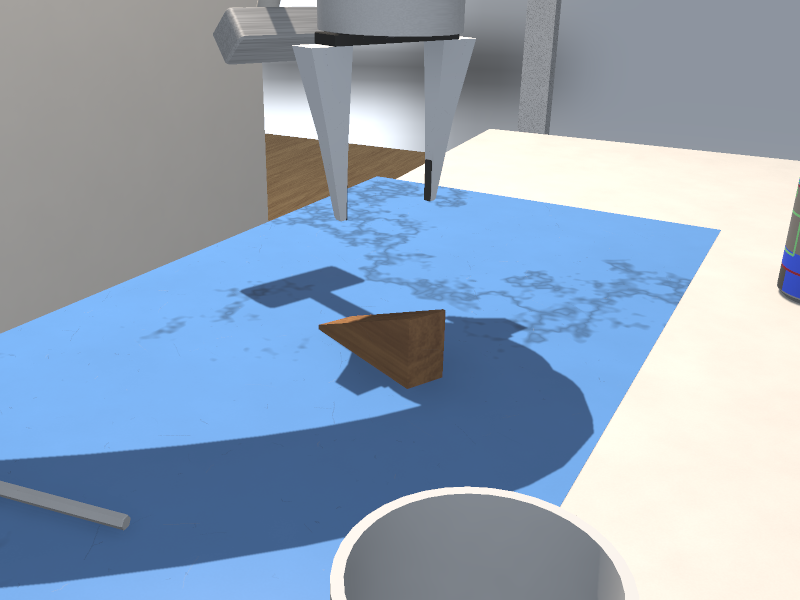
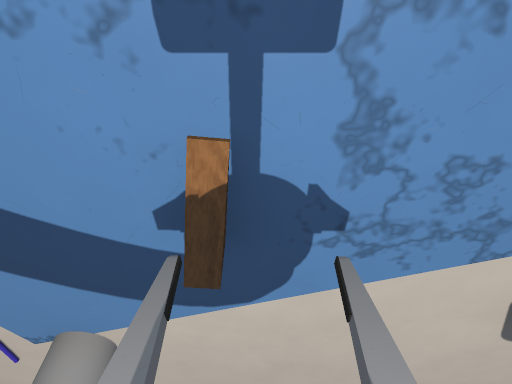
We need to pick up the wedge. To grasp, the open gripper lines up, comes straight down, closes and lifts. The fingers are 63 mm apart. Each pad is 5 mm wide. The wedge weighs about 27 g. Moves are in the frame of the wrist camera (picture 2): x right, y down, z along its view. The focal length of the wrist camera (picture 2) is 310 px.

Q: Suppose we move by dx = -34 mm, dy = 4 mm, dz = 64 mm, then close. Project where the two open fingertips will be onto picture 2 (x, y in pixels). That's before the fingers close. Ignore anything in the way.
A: (151, 242) and (253, 243)

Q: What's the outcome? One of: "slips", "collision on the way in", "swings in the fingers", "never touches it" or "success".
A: success

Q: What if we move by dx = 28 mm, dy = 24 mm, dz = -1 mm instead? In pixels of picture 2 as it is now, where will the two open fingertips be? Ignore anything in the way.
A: (248, 318) and (403, 319)

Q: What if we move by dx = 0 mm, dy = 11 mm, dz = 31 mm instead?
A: (195, 266) and (319, 267)

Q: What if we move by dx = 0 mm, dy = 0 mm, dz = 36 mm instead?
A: (197, 244) and (317, 244)

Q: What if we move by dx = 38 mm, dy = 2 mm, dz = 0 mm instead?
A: (273, 263) and (427, 264)

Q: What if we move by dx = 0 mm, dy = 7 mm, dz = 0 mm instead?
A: (181, 275) and (335, 276)

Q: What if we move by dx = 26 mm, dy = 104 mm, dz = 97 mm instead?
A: (249, 373) and (336, 374)

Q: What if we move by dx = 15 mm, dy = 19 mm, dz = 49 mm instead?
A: (229, 273) and (339, 273)
